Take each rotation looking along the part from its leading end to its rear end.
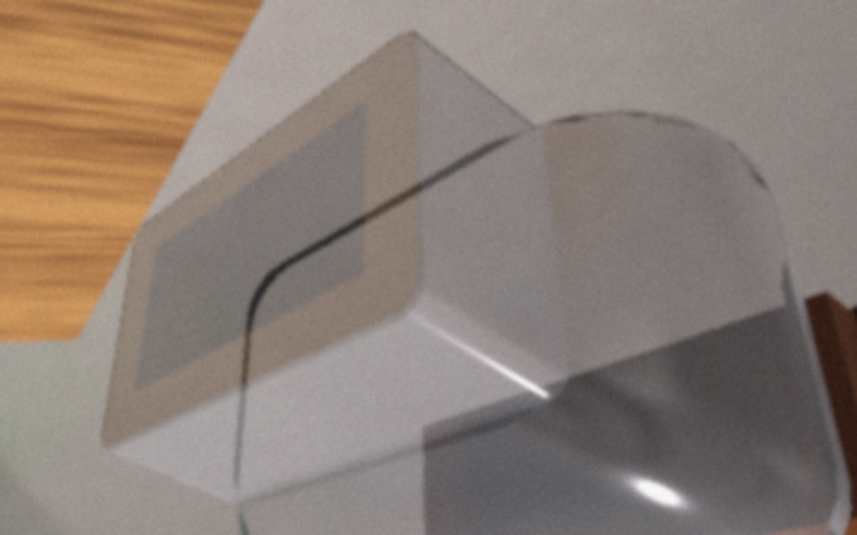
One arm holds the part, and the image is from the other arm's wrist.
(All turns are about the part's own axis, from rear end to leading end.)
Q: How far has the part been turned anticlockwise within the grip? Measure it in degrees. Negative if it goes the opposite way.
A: -18.8

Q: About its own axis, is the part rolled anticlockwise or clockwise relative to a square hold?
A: Clockwise
